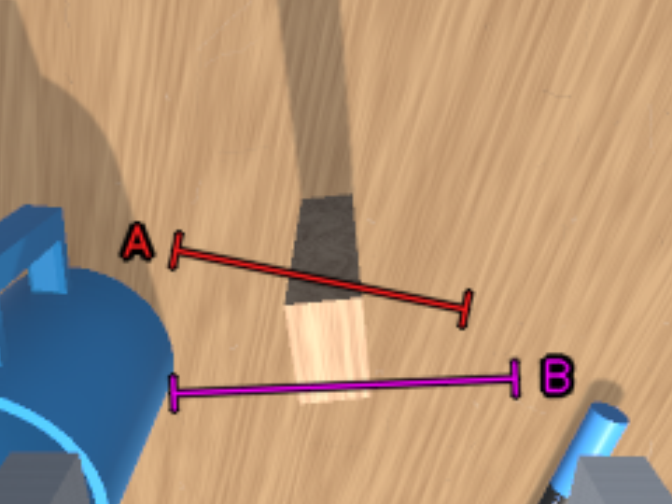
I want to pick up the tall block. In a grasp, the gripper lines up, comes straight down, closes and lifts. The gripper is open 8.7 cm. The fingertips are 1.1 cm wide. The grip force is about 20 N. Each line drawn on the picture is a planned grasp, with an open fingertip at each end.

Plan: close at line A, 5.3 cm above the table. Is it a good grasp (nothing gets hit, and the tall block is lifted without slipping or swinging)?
Yes.
